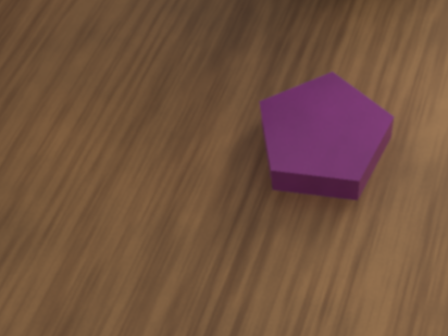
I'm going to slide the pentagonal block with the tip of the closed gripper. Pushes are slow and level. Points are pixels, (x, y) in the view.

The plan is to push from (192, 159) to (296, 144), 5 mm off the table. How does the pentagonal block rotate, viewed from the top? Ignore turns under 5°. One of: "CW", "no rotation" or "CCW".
no rotation
